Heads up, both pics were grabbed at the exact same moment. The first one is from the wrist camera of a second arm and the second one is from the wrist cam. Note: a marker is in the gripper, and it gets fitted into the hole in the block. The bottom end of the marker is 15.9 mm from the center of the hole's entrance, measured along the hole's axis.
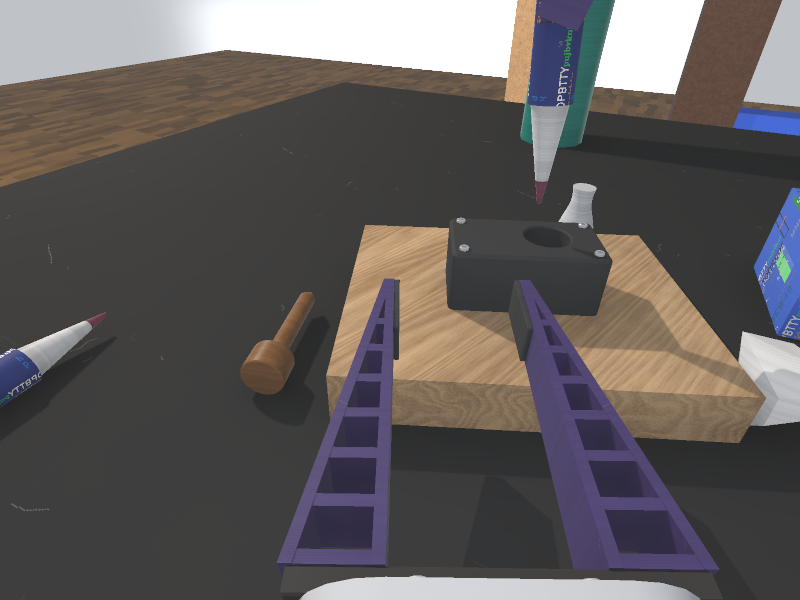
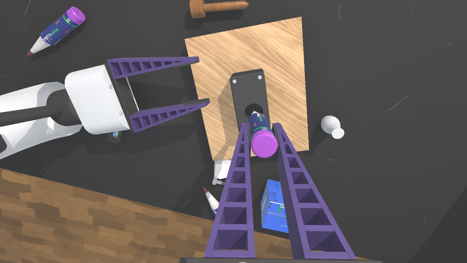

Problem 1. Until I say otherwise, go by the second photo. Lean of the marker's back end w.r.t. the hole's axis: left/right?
right
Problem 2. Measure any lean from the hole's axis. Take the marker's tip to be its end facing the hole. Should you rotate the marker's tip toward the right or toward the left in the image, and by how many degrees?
Toward the right, 4.2°
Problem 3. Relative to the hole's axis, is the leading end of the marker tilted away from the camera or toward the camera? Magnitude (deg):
away, 3.7°
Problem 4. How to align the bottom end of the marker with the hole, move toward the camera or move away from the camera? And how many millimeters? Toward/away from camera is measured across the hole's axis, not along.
away, 7 mm
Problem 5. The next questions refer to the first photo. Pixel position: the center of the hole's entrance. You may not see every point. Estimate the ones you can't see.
[547, 236]
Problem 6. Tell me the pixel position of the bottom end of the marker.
[539, 203]
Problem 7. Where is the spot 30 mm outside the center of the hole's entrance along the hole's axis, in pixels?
[560, 174]
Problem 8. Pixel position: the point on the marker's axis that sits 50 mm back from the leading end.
[552, 85]
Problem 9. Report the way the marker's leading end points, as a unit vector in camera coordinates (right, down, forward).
[0.03, 0.87, 0.48]
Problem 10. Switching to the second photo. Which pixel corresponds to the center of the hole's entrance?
[253, 112]
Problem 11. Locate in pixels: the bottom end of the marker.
[253, 111]
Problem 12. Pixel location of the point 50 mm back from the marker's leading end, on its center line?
[257, 124]
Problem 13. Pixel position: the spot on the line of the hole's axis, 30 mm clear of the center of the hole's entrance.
[253, 121]
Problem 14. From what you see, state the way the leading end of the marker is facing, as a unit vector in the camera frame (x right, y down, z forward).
[0.01, -0.32, 0.95]
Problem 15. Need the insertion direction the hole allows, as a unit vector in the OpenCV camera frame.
[0.08, -0.38, 0.92]
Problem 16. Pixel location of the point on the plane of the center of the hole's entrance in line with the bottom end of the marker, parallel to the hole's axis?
[253, 107]
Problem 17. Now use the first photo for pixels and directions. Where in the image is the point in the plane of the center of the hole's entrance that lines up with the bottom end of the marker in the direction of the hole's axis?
[533, 234]
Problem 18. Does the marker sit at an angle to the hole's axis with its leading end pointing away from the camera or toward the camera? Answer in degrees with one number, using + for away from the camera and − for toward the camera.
-3.7
